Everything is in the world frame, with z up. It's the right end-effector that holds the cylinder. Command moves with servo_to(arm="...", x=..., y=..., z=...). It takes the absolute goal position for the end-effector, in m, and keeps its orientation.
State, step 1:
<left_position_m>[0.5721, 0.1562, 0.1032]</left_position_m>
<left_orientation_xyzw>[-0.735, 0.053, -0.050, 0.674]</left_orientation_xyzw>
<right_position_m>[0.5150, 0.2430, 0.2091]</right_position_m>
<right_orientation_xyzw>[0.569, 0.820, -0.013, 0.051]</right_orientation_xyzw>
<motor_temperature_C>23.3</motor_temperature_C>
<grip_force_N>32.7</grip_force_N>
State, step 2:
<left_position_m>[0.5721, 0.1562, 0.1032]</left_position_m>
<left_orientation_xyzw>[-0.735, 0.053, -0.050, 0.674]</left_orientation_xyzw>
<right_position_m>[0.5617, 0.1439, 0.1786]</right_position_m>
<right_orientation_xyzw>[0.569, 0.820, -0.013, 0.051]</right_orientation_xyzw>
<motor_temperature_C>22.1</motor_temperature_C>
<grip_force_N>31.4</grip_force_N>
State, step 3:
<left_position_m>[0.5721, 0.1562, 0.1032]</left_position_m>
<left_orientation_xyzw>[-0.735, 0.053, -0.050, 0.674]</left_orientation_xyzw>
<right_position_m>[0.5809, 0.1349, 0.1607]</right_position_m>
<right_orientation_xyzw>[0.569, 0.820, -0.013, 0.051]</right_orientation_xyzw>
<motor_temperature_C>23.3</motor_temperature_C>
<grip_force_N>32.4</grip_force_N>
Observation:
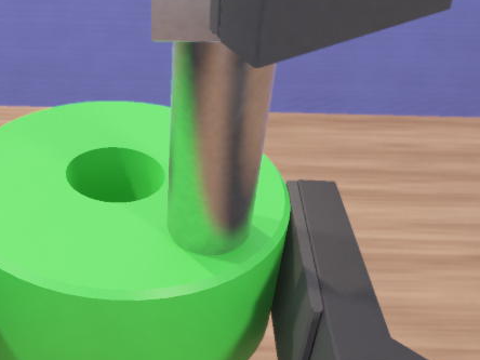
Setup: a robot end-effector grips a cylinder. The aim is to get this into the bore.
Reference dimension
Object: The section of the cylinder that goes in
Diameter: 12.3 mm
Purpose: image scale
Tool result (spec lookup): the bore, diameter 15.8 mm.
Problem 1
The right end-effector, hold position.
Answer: servo_to(arm="right", x=0.5809, y=0.1349, z=0.1607)
